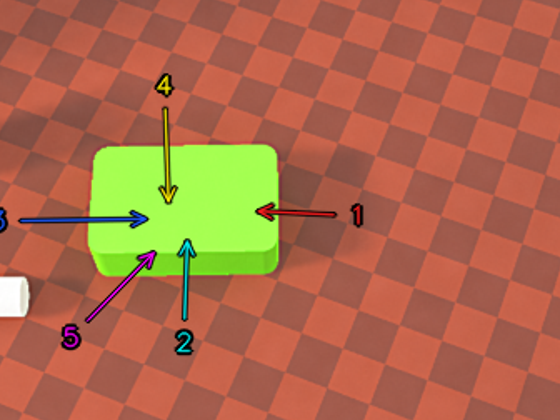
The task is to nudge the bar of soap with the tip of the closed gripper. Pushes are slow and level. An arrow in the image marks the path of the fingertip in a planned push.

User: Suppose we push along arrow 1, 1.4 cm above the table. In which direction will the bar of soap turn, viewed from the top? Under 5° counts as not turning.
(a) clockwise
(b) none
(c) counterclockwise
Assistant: b
